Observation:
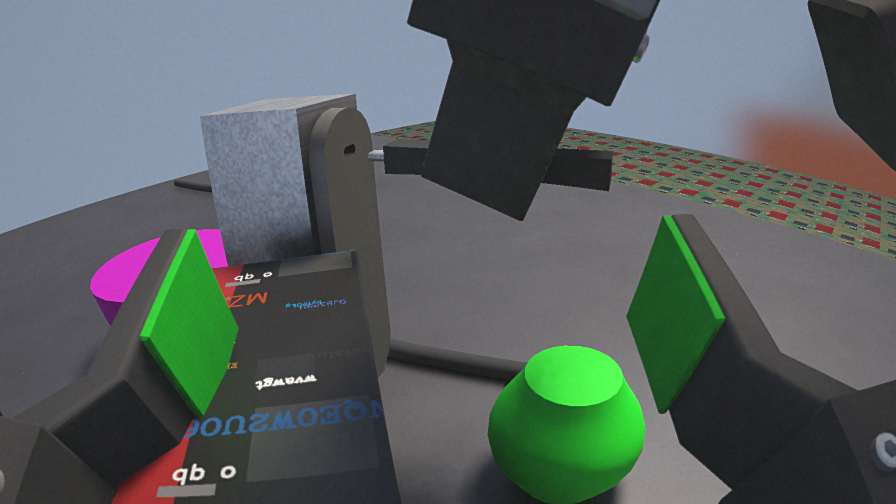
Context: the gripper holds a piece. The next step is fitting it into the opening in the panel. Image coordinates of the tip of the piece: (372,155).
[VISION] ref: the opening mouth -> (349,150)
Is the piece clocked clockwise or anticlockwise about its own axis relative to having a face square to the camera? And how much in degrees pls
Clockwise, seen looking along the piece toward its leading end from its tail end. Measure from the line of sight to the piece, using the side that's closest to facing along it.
15 degrees anticlockwise

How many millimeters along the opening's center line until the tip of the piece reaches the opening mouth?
8 mm

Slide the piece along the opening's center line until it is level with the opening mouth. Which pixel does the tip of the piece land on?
(342,154)

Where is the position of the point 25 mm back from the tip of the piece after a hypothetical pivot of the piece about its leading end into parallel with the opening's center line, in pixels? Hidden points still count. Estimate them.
(475,159)

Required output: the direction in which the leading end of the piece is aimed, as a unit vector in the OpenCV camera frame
[-0.93, -0.12, 0.34]

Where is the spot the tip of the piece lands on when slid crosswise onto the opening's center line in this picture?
(379,150)

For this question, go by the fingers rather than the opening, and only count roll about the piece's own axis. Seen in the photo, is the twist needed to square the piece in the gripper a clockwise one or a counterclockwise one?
It's a counterclockwise twist.

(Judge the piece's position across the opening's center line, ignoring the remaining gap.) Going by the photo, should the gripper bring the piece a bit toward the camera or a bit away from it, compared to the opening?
A bit away from the camera, 3 mm.

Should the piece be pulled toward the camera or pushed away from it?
pushed

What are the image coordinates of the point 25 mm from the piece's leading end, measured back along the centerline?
(475,160)
